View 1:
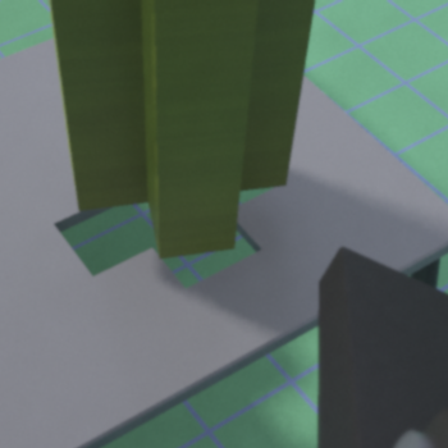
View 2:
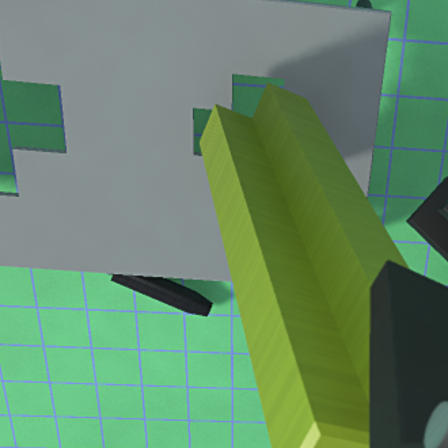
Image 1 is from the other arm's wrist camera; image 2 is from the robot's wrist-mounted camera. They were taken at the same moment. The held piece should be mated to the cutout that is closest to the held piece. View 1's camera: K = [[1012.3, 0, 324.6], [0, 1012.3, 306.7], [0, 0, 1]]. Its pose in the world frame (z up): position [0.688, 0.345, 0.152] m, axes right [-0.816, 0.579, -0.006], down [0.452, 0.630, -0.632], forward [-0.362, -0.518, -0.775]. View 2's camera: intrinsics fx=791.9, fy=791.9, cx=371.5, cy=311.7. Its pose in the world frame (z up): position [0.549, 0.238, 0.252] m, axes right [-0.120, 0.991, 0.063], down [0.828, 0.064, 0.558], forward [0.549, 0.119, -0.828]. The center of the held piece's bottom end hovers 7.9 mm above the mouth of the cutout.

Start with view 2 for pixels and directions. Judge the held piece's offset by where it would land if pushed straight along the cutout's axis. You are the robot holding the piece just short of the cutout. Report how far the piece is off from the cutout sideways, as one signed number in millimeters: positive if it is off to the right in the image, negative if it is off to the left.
+2.1 mm

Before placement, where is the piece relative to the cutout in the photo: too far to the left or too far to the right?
It's too far to the right.

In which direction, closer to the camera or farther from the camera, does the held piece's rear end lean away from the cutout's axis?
closer

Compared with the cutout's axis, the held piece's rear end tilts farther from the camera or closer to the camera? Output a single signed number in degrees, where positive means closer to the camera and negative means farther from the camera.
2

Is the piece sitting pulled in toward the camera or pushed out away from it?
Pulled in toward the camera, 1.9 mm.

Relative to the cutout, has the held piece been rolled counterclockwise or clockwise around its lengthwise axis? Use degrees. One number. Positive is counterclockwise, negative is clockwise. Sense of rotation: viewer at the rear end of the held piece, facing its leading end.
-21

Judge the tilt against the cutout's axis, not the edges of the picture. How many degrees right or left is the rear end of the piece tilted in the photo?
11° right.

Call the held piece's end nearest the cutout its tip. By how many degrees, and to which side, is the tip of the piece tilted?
11° to the left
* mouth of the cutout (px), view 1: [168, 204]
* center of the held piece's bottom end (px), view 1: [178, 173]
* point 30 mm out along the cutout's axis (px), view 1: [143, 60]
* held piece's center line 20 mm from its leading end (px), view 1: [179, 90]
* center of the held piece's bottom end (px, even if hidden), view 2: [262, 143]
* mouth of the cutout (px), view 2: [256, 137]
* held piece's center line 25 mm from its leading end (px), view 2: [277, 178]
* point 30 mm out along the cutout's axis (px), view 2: [249, 180]
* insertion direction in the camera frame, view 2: [-0.06, -0.56, 0.83]
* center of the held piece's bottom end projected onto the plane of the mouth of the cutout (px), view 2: [264, 132]
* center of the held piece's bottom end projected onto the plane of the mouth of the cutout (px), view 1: [183, 207]
